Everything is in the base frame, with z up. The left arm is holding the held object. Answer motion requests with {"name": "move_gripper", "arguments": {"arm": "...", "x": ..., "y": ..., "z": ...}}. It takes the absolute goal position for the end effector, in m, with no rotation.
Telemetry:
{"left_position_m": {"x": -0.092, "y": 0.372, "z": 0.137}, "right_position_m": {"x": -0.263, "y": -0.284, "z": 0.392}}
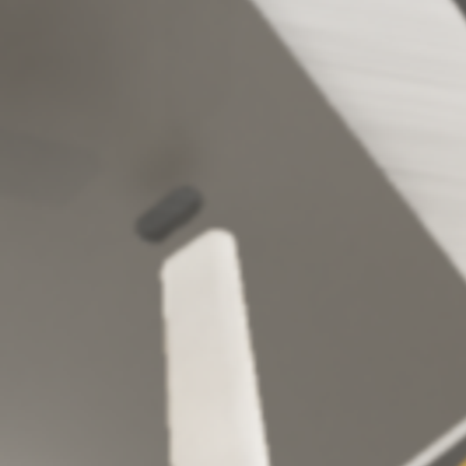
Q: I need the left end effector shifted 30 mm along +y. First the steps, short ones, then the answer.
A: Now at {"x": -0.092, "y": 0.372, "z": 0.137}
Move by {"x": 0.000, "y": 0.030, "z": 0.000}
x: -0.092 + 0.000 = -0.092
y: 0.372 + 0.030 = 0.402
z: 0.137 + 0.000 = 0.137
So: {"name": "move_gripper", "arguments": {"arm": "left", "x": -0.092, "y": 0.402, "z": 0.137}}
